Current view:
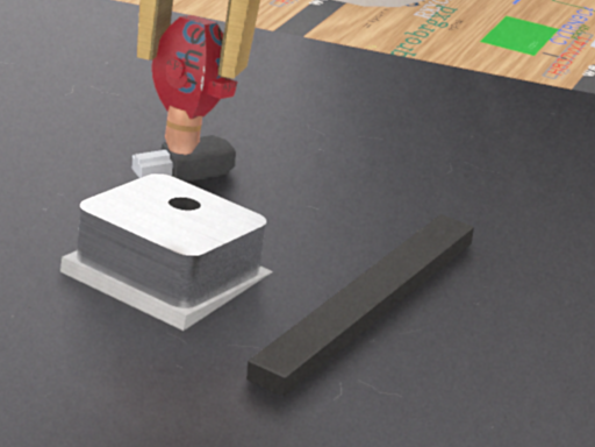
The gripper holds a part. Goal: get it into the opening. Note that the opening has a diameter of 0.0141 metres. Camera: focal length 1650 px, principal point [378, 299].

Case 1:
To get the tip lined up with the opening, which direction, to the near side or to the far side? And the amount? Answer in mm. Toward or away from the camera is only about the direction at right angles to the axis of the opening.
Near side, 1.1 mm
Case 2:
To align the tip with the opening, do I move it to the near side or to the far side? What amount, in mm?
Near side, 1.1 mm
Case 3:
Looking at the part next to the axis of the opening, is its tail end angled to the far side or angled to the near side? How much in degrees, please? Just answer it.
Far side, 6°
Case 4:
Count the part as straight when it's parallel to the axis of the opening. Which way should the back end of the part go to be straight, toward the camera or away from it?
Toward the camera, by 6°.
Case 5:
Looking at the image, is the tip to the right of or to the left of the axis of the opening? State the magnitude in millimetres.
Left, 4.0 mm
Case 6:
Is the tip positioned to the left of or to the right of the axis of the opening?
Left
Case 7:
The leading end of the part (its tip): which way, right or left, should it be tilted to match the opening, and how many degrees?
Right, 2°
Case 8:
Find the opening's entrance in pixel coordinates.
[184, 203]
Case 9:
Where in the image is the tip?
[180, 150]
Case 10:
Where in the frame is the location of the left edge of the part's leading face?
[169, 148]
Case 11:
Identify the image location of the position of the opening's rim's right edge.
[201, 205]
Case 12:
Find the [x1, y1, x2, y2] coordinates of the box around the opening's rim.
[167, 196, 201, 211]
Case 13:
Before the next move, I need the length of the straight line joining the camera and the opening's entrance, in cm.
68.6 cm
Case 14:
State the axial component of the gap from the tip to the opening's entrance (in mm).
23.0 mm
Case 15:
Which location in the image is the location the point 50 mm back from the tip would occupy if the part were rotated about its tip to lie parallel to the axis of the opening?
[193, 33]
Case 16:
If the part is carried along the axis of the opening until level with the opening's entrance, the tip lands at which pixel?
[175, 201]
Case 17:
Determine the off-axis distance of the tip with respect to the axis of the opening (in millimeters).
4.1 mm
